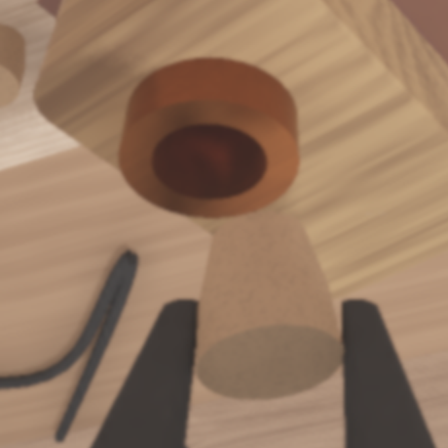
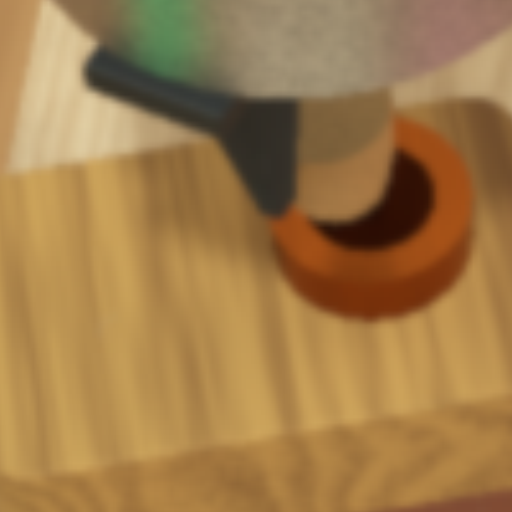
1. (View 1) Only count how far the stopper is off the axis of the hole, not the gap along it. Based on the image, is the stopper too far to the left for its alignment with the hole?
No
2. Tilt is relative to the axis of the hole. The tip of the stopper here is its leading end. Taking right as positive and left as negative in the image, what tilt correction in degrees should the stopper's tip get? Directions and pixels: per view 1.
5°
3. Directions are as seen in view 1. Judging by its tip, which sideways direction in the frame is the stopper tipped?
Left
